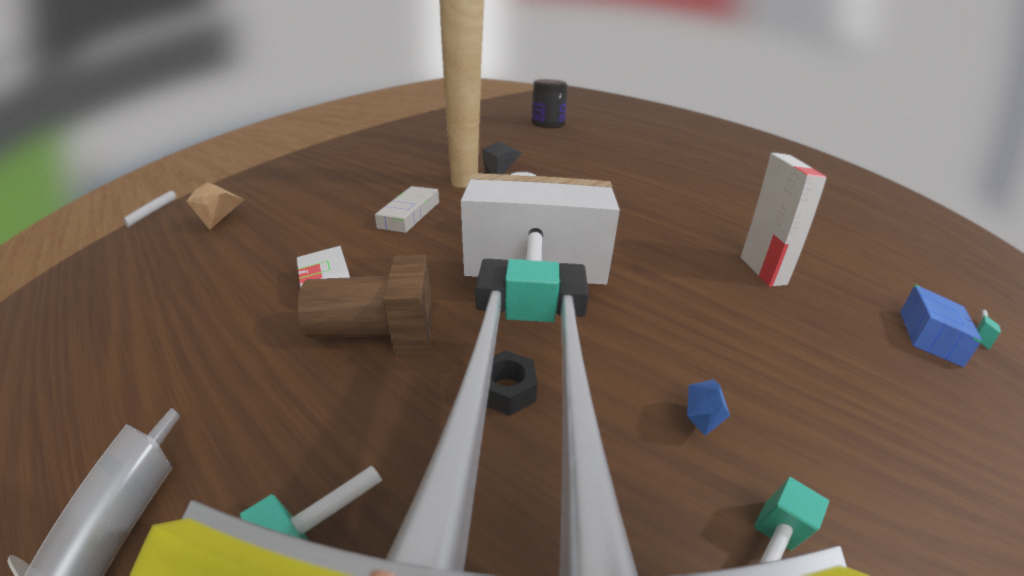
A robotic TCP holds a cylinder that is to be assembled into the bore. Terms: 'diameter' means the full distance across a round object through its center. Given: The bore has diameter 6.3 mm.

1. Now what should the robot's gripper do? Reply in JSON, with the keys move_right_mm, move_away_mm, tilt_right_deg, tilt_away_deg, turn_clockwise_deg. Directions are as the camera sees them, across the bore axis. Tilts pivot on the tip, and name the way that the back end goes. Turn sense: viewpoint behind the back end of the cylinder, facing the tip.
{"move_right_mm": 0.1, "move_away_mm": 0.3, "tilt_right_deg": 0, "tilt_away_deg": 0, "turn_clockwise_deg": 0}
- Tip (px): (535, 238)
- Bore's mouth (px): (535, 234)
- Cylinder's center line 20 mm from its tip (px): (533, 265)
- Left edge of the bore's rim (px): (527, 234)
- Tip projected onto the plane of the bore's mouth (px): (535, 234)
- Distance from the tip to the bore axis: 0.03 cm
